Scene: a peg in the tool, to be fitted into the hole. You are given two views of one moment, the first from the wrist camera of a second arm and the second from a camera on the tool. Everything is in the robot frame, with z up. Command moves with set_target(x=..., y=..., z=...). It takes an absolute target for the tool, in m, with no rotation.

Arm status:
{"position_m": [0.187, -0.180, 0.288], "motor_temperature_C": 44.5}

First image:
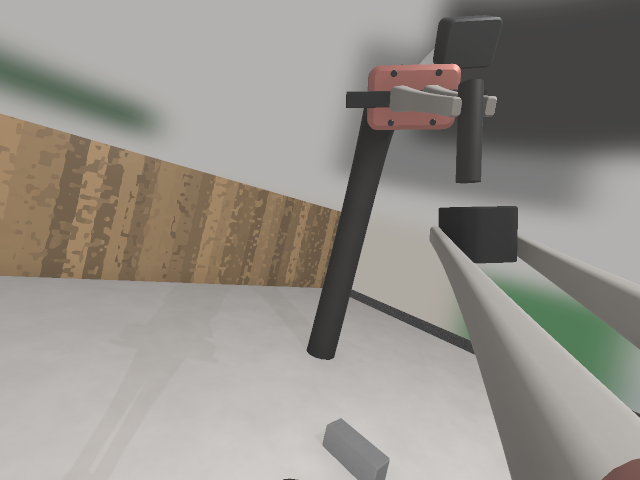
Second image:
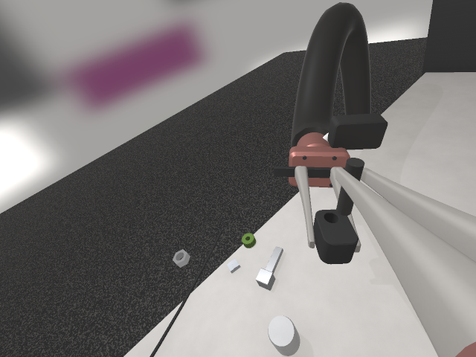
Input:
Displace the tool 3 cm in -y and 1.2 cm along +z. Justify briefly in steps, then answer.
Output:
Now at [0.187, -0.180, 0.288]
Move by [0.000, -0.030, 0.012]
x: 0.187 + 0.000 = 0.187
y: -0.180 - 0.030 = -0.210
z: 0.288 + 0.012 = 0.300
So: set_target(x=0.187, y=-0.210, z=0.300)
